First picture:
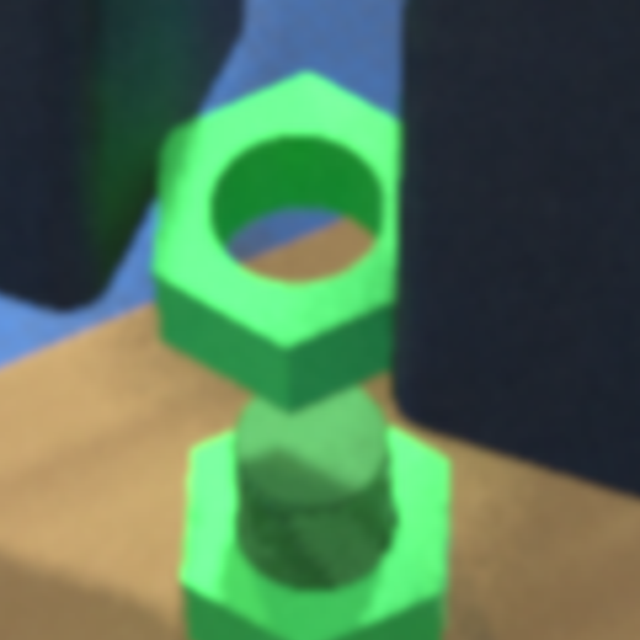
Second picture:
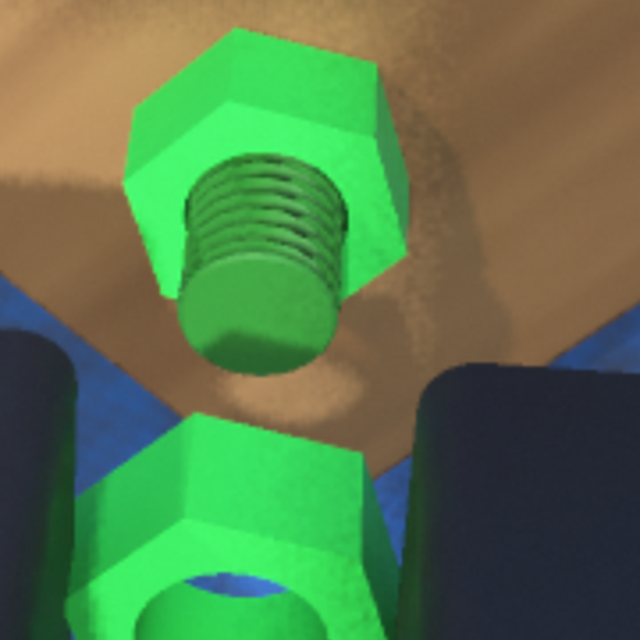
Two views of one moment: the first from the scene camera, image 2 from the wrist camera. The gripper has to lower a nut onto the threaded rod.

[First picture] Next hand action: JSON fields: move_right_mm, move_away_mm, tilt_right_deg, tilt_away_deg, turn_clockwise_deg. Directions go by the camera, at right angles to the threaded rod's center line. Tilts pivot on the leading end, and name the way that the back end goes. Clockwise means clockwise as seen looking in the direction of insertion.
{"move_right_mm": 0.0, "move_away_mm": 0.0, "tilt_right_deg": 0, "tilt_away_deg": 0, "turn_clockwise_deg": 0}

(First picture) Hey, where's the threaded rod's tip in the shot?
(311, 440)

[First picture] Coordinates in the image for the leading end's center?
(301, 284)

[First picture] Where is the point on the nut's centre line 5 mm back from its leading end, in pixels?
(297, 209)

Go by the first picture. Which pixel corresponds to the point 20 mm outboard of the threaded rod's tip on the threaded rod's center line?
(293, 146)

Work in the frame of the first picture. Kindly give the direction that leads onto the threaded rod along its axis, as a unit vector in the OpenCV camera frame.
[0.00, 0.53, 0.85]

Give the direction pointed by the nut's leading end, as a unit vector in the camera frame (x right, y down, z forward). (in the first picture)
[0.00, 0.52, 0.85]

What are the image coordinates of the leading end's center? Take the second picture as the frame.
(240, 530)

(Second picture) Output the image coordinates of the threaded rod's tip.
(257, 318)

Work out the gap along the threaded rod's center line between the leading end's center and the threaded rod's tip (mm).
11

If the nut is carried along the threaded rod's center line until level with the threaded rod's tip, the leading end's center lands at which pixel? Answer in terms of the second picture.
(257, 318)

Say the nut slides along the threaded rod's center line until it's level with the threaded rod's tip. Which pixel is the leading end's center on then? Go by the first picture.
(311, 440)
